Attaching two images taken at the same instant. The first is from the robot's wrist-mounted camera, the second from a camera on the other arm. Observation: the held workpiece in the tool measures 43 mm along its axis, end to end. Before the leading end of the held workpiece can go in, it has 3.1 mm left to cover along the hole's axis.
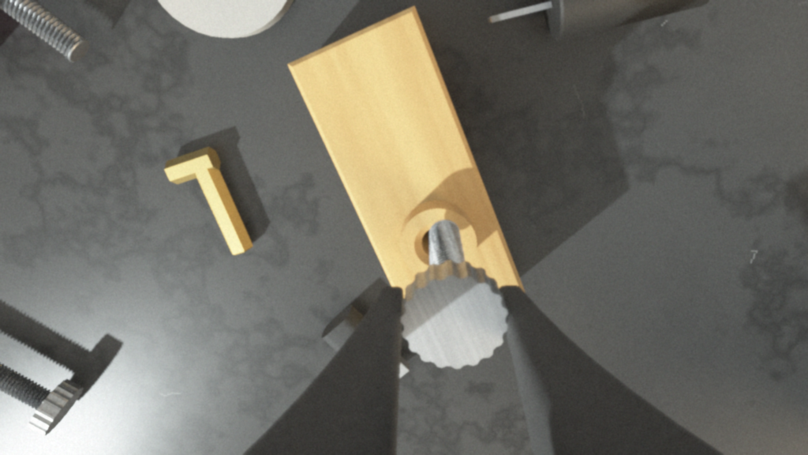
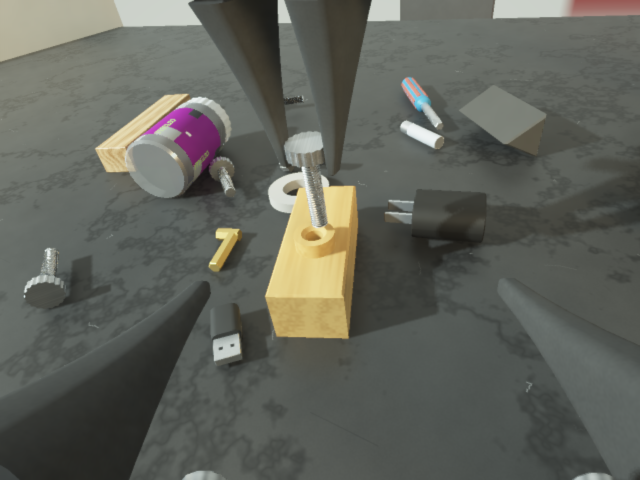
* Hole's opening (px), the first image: (438, 245)
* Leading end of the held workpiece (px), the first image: (444, 233)
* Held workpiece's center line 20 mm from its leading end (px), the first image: (448, 267)
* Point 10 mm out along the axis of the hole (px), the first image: (439, 259)
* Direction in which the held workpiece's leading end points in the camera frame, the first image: [0.02, -0.37, 0.93]
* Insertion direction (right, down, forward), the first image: [0.04, -0.33, 0.94]
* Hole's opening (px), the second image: (313, 232)
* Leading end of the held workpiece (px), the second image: (319, 223)
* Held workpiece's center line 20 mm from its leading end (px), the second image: (314, 188)
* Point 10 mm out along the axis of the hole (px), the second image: (311, 216)
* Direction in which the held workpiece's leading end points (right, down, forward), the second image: [0.13, 0.75, 0.65]
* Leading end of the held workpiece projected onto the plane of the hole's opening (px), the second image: (320, 228)
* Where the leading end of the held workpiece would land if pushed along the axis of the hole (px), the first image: (443, 229)

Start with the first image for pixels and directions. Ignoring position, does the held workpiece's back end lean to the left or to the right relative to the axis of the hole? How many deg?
1° right

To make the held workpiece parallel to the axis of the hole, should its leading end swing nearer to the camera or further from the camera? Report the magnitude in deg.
2° further

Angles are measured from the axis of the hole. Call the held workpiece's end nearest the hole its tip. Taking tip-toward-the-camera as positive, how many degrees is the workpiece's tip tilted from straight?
2 degrees

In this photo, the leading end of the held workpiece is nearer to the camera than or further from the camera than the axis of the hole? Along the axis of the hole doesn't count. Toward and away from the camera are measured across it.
Nearer
